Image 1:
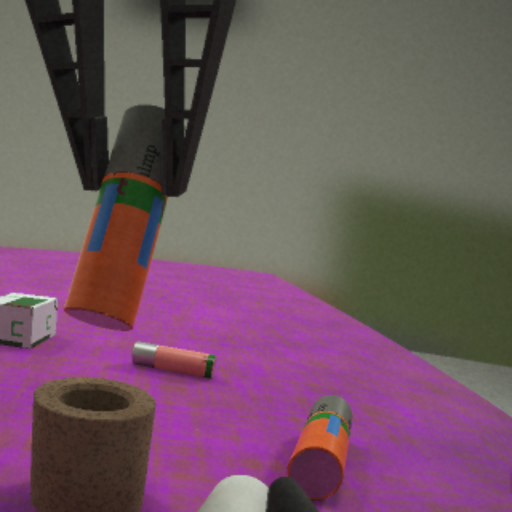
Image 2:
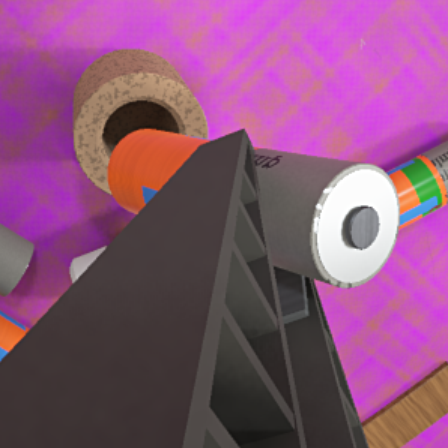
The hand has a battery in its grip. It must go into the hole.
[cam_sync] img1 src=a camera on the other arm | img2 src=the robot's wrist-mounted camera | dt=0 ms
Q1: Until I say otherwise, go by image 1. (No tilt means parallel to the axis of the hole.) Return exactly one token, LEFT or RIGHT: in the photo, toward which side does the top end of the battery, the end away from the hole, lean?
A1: RIGHT
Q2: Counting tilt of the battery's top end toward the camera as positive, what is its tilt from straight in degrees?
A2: -23°
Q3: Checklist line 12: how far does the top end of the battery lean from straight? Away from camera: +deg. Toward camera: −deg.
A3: 23°
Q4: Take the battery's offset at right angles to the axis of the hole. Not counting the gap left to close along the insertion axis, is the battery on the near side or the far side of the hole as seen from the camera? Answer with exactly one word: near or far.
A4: near
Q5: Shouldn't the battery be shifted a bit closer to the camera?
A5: No
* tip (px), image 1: [98, 320]
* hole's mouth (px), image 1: [94, 396]
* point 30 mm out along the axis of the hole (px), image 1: [103, 299]
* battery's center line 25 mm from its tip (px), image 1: [120, 242]
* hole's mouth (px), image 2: [141, 139]
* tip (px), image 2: [145, 171]
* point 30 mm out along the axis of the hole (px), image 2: [155, 179]
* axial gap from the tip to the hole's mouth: 24 mm
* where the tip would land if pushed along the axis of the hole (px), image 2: [136, 140]
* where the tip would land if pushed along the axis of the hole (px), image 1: [91, 397]
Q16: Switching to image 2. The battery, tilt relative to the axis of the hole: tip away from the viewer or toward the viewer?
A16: away
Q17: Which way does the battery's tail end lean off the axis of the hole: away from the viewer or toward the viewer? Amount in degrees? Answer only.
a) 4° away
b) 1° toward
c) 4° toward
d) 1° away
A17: c
